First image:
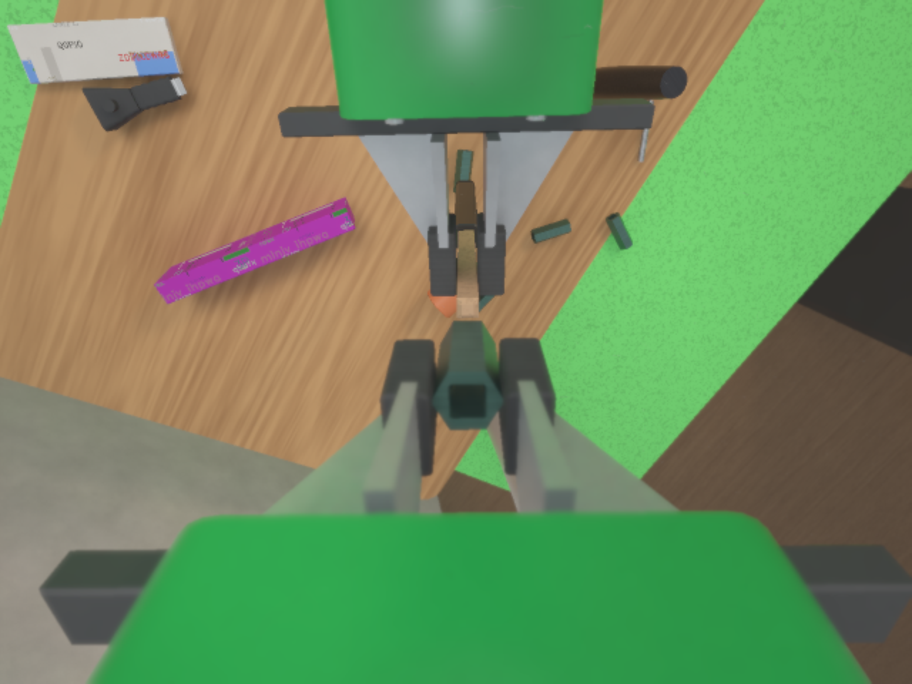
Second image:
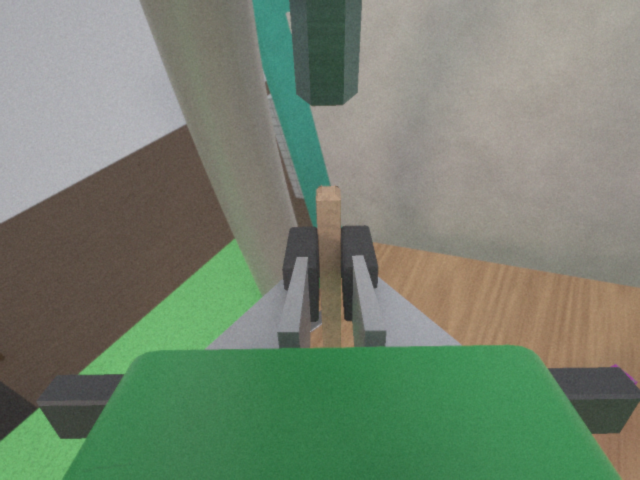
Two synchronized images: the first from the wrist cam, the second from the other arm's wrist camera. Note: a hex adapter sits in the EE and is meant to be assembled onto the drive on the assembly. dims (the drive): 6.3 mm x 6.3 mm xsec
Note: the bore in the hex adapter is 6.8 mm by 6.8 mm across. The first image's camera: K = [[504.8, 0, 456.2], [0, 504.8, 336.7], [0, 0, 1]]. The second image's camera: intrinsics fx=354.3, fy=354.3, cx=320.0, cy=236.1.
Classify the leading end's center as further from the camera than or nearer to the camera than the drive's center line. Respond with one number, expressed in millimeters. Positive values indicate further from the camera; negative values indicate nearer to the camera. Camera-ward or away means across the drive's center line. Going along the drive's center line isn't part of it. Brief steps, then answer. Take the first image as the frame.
The first image: leading end at (467, 343), drive at (467, 310)
The second image: leading end at (326, 94), drive at (328, 189)
Let g be the gap along the axis, d the offset away from the first image's camera, and s the offset to the right in the first image
s ≈ -0.2 mm
In the first image it looks 7.8 mm out along the axis: 0.41 g + 0.91 d = 7.8
In the second image it looks 20.0 mm out along the axis: 0.88 g + 0.47 d = 20.0
Solving: g = 23.9 mm, d = -2.2 mm
Answer: -2.2
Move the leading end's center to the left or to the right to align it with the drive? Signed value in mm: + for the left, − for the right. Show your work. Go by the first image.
Leading end at (467, 343), drive at (467, 310)
Gap along the axis ≈ 23.8 mm
Pushed straight on, it lands at (467, 303)
Its miss has a component of 0.6 px to the left
Scale that way ≈ 3.56 px/mm
Offset = 0.6 / 3.56 = 0.2 mm
Answer: -0.2
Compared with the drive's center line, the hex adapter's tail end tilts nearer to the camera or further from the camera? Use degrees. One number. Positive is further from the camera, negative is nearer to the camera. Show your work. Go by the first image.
Leading end at (467, 343)
30 mm back along its center line: (467, 397)
If it were straight, that would be at (469, 419)
The difference has a component of 20.9 px nearer to the camera
At about 4.5 px/mm, that's 20.9 / 4.5 = 4.6 mm
Its tail end leans asin(4.6 / 30) = 9° that way, so its leading end points further from the camera
Answer: -9
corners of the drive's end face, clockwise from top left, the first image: (458, 301), (476, 301), (477, 318), (458, 318)
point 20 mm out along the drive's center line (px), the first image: (468, 343)
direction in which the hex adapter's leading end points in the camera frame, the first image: [0.02, -0.32, 0.95]
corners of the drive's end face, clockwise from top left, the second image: (318, 185), (338, 184), (338, 193), (318, 194)
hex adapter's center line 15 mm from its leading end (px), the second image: (325, 13)
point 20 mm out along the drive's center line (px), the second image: (326, 110)
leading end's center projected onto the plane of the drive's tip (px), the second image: (329, 193)
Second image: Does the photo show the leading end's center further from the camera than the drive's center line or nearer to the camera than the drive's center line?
nearer
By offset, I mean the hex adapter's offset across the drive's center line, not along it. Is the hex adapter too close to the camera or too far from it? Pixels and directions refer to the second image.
Too close
